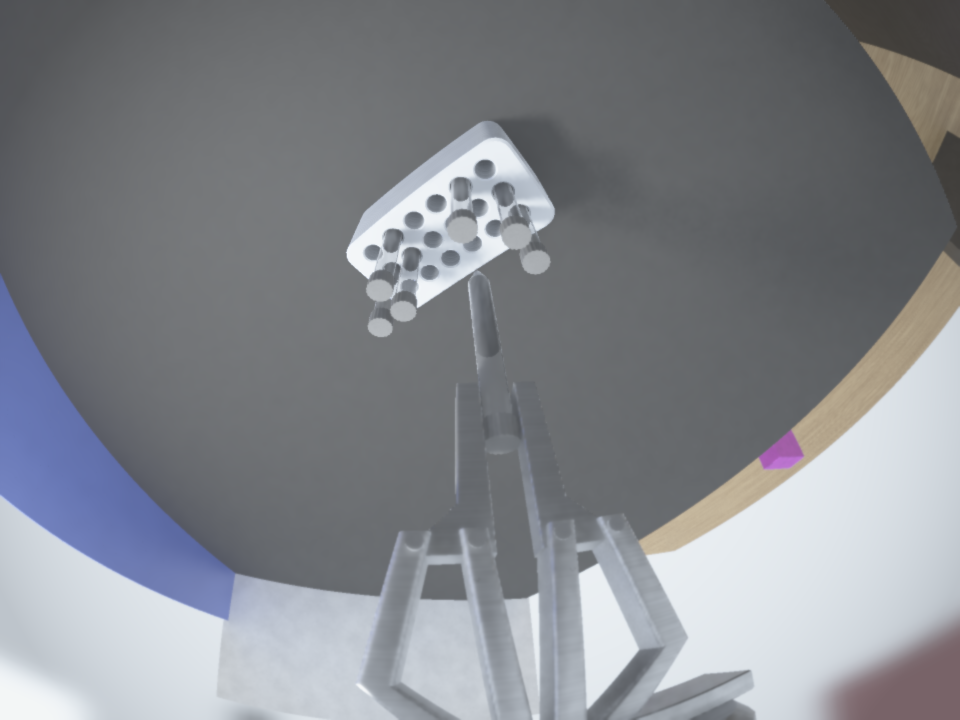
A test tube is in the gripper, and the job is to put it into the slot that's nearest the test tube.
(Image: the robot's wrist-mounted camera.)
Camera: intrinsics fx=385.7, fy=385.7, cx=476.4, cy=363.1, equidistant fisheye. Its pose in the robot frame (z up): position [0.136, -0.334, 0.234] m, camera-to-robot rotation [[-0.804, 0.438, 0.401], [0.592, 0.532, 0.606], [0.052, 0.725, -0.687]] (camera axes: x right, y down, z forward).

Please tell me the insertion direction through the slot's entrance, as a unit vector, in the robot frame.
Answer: [0.00, 0.00, -1.00]

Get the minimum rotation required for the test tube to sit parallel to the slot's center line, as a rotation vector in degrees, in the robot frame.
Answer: [2, 0, 0]

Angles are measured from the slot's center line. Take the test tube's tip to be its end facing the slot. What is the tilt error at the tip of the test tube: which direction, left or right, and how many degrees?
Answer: Left, 2°

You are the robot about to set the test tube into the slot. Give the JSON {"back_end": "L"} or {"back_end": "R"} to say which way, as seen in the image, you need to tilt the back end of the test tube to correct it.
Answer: {"back_end": "L"}

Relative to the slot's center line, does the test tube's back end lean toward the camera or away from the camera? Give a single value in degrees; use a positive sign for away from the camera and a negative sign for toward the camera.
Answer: 2

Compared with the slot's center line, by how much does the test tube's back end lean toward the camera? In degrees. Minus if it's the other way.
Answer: -2

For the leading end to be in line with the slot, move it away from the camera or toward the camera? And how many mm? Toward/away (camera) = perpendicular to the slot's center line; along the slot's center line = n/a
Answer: 4.9 mm away

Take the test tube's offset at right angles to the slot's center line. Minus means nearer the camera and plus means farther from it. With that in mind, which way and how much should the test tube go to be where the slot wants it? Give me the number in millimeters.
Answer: +4.9 mm
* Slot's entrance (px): [472, 244]
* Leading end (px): [477, 272]
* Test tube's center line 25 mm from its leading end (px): [482, 307]
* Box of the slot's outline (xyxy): [462, 235, 482, 252]
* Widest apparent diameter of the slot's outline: 19 px
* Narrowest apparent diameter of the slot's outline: 17 px
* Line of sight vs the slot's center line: 29°
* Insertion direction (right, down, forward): [-0.05, -0.72, 0.69]
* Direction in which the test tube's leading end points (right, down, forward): [-0.08, -0.74, 0.67]
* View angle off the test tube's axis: 35°
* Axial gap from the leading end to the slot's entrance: 36.6 mm
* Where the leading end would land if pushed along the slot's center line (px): [473, 236]
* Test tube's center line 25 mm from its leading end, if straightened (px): [480, 305]
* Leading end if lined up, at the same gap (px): [476, 281]
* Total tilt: 2°
